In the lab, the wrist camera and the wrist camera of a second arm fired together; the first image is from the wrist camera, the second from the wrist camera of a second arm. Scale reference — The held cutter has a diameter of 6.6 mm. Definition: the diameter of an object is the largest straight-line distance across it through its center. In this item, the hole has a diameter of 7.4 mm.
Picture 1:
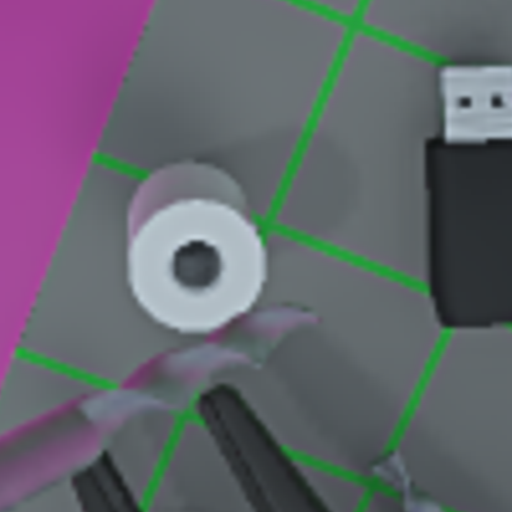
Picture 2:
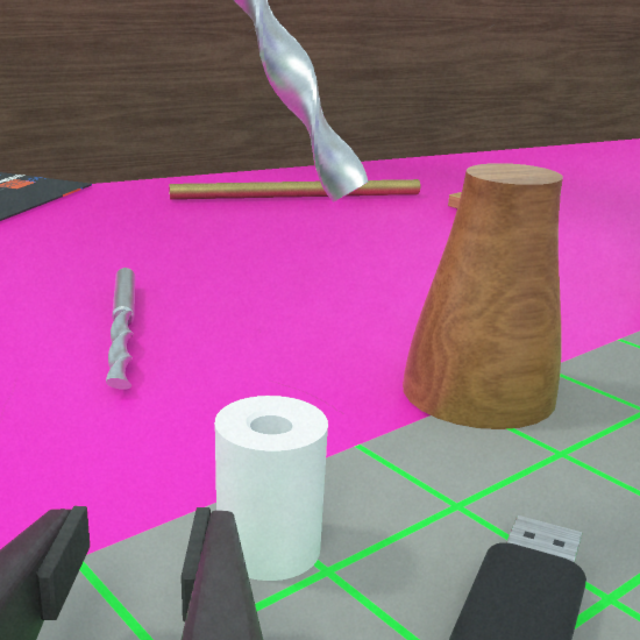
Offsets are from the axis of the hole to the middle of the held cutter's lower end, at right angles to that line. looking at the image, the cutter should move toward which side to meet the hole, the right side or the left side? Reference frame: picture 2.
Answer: the left side

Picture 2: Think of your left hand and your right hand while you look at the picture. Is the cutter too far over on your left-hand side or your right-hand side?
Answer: It's too far over on the right-hand side.

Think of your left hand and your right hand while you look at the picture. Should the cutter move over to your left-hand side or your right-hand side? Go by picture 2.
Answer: It should move over to the left-hand side.

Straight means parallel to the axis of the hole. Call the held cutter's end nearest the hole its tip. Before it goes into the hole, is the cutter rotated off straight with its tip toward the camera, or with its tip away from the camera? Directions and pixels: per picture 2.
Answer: It's rotated with its tip toward the camera.

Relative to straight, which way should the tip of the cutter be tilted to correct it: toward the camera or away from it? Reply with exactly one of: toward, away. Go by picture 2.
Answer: away

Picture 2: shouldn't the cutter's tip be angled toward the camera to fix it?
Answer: no

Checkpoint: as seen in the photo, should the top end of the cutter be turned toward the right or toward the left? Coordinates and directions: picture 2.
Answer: right

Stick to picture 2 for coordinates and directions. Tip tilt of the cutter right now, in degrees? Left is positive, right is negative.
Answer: -30.5°

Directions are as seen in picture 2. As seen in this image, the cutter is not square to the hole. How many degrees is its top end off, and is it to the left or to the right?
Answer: 30.5 degrees, to the left
